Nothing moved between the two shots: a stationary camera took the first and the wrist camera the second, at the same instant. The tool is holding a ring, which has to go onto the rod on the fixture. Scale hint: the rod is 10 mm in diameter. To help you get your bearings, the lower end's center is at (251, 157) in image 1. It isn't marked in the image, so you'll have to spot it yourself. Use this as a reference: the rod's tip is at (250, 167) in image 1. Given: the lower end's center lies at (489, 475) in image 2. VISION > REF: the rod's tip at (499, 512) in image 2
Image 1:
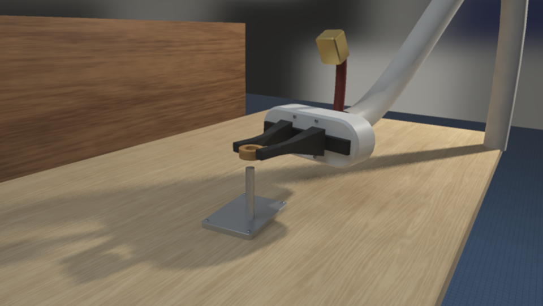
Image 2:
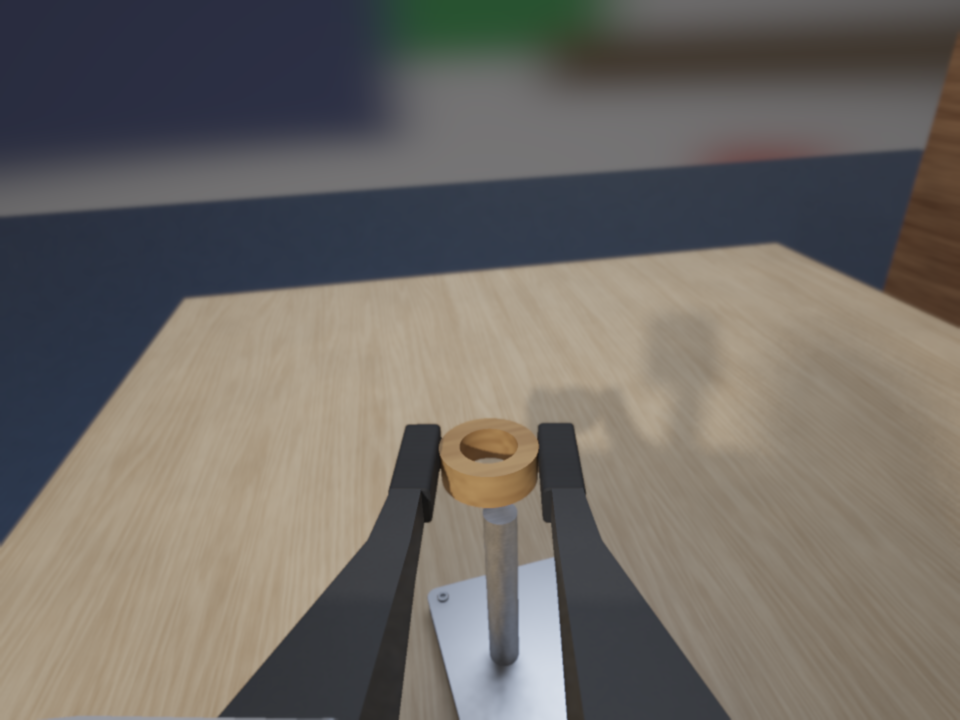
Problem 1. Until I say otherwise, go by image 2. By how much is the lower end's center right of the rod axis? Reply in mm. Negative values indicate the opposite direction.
-3
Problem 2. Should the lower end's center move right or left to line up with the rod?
right
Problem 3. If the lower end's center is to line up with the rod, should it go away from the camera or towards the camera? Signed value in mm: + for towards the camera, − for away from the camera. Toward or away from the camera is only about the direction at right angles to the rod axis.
1
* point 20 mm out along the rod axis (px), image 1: (250, 150)
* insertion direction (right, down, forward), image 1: [-0.02, 0.96, 0.29]
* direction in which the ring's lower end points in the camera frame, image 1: [-0.01, 0.96, 0.29]
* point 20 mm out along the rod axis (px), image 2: (498, 455)
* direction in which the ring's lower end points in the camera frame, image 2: [0.04, 0.88, 0.46]
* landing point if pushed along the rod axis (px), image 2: (491, 511)
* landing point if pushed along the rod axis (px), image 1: (251, 168)
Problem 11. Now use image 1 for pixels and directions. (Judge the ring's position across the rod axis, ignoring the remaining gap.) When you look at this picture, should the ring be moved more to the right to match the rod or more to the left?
left
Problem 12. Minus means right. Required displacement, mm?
1 mm
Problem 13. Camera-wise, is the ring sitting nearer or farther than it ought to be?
nearer
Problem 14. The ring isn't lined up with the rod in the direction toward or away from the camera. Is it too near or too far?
Too near
